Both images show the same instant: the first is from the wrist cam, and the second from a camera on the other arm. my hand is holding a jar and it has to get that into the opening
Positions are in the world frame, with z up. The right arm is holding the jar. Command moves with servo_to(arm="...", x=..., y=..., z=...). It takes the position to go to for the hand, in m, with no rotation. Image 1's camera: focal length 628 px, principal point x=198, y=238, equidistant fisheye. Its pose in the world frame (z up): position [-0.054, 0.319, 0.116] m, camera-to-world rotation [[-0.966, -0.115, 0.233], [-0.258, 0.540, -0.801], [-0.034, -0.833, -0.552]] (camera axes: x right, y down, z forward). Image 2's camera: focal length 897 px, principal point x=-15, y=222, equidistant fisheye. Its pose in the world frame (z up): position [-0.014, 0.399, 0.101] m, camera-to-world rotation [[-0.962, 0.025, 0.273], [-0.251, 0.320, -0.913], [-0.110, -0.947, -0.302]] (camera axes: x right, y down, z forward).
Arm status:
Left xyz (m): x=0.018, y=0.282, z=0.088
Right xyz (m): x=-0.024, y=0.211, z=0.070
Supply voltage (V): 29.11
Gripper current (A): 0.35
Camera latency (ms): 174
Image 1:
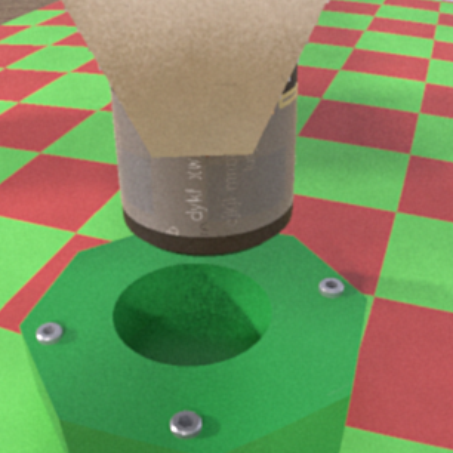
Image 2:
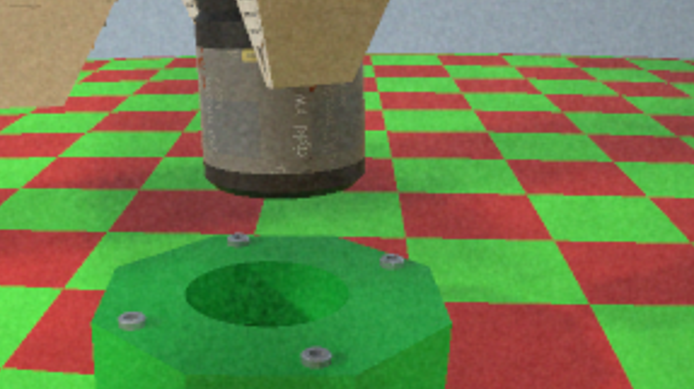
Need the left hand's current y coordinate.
0.282
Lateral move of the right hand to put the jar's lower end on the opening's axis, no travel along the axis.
servo_to(arm="right", x=-0.020, y=0.212, z=0.070)
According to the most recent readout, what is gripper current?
0.35 A
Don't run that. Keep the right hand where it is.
servo_to(arm="right", x=-0.024, y=0.211, z=0.070)
